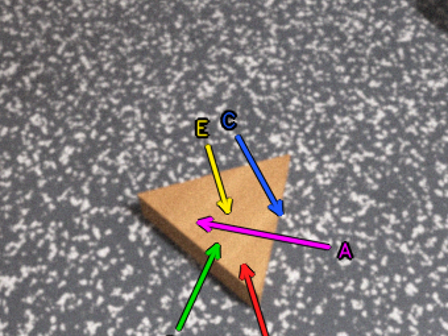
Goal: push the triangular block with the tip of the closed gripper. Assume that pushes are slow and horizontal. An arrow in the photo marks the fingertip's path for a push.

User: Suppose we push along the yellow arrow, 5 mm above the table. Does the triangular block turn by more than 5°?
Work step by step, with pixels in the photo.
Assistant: The push goes from [207, 146] to [227, 211].
In the photo, it goes mostly down.
The center of mass is at [229, 220].
The push's line passes through the center of mass.
Pushing down, through the center of mass, slides it with almost no turn.
Answer: No.
